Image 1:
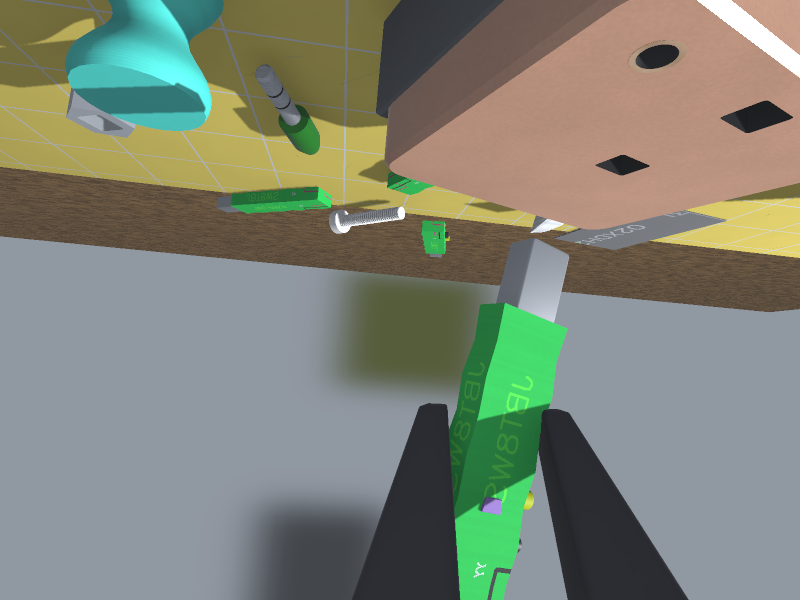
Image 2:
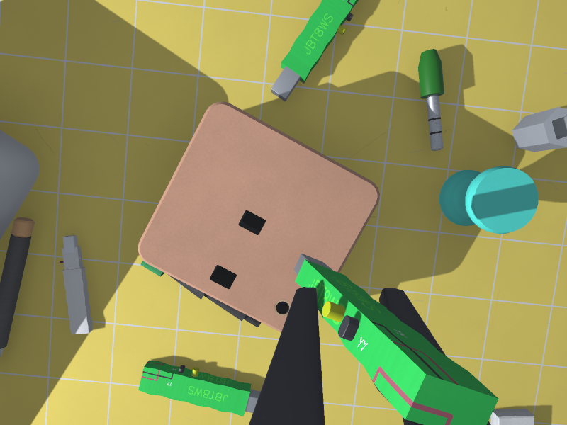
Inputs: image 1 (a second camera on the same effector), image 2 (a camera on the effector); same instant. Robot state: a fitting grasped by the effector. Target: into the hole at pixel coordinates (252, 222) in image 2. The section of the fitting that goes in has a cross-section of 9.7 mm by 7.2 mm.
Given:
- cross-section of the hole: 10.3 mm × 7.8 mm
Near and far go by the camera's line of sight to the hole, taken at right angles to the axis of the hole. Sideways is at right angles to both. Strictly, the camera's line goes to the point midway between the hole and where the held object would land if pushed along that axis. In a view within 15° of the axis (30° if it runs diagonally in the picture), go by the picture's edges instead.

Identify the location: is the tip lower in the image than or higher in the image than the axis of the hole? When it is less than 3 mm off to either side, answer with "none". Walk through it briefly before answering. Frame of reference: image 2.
Tip at [308, 266], hole at [252, 222]
Gap along the axis ≈ 25.5 mm
Pushed straight in, it lands at [303, 252]
Its miss has a component of 30.1 px toward the bottom of the picture
Scale that way ≈ 2.21 px/mm
Offset = 30.1 / 2.21 = 13.6 mm
Answer: lower
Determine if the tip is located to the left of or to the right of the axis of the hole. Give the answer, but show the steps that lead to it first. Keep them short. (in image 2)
Tip at [308, 266], hole at [252, 222]
Gap along the axis ≈ 25.5 mm
Pushed straight in, it lands at [303, 252]
Its miss has a component of 51.2 px to the right
Scale that way ≈ 2.23 px/mm
Offset = 51.2 / 2.23 = 23.0 mm
Answer: right
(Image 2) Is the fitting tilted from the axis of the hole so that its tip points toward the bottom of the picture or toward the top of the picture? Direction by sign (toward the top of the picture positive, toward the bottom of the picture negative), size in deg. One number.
3
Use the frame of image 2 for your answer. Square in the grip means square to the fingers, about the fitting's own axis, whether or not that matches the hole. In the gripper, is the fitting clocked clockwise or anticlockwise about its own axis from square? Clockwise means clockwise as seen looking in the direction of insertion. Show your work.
Across its tip, its midline runs from [304, 274] to [311, 257]
Square in the fingers, that would run from [308, 275] to [308, 257]
So it's rolled about 24° clockwise
Answer: clockwise
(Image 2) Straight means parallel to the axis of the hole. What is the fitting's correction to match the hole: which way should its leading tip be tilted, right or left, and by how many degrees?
Right, 12 degrees
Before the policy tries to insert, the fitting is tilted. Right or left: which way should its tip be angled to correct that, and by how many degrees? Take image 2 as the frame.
Right, 12 degrees
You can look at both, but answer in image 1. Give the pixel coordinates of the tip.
[540, 248]
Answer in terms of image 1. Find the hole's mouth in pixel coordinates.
[622, 165]
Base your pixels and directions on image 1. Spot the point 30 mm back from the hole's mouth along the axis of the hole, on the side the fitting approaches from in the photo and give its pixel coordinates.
[620, 289]
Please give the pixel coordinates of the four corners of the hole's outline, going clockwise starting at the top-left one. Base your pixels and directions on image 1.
[593, 165], [623, 154], [651, 166], [621, 176]
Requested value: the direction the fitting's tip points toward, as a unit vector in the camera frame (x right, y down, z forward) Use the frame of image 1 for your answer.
[0.28, -0.94, 0.17]
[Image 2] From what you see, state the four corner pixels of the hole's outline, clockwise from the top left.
[246, 209], [266, 220], [258, 235], [237, 225]
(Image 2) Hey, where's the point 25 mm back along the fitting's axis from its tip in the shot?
[331, 289]
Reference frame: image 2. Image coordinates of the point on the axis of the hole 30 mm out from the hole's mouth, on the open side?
[245, 231]
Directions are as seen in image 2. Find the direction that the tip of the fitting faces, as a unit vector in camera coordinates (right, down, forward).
[-0.21, -0.13, 0.97]
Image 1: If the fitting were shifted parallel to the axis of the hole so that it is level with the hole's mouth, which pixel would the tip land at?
[545, 130]
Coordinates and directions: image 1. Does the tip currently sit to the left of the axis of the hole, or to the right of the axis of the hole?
left
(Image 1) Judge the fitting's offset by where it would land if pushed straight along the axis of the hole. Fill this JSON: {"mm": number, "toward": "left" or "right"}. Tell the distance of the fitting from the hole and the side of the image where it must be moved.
{"mm": 16.4, "toward": "right"}
